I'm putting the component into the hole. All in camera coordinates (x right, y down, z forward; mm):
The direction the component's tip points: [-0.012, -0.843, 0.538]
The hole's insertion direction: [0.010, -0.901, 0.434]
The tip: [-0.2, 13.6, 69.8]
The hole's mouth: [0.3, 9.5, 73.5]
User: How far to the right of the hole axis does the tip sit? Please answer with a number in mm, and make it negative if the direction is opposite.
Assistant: -0.4
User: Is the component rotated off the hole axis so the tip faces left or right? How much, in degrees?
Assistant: 1° left
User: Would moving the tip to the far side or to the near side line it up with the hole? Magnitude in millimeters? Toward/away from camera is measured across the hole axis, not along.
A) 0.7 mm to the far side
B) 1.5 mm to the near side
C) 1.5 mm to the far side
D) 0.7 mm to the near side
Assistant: C
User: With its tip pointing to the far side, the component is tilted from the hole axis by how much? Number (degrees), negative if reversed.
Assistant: 7
